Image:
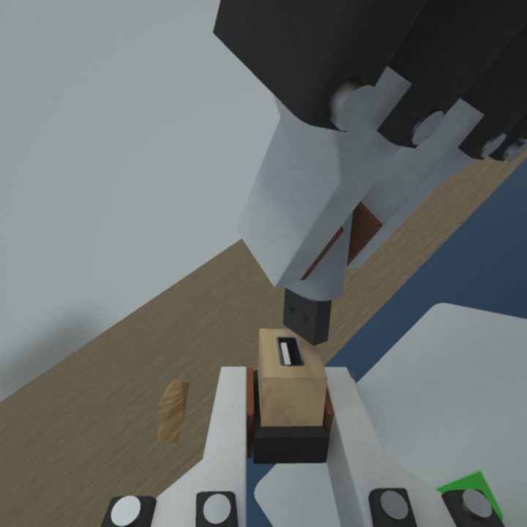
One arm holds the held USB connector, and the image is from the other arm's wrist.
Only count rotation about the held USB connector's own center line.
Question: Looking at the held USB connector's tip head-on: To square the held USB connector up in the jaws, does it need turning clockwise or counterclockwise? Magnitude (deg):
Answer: Clockwise, 7 deg
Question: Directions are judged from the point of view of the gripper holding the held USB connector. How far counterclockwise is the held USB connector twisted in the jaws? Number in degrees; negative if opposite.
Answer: -7
